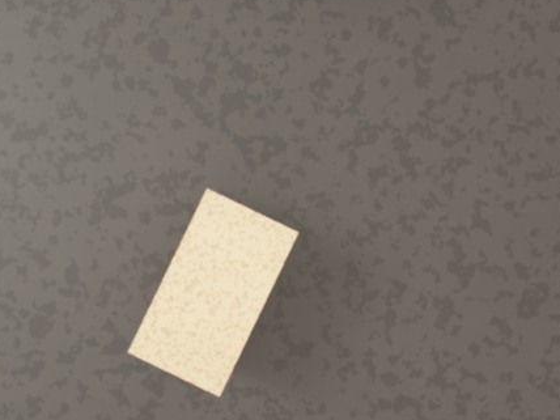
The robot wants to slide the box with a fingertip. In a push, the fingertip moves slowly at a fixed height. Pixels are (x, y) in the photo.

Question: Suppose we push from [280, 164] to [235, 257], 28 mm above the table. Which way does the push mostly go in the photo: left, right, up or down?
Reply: down

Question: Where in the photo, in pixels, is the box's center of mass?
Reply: [216, 287]

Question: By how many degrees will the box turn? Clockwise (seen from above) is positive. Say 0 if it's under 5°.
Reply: 0
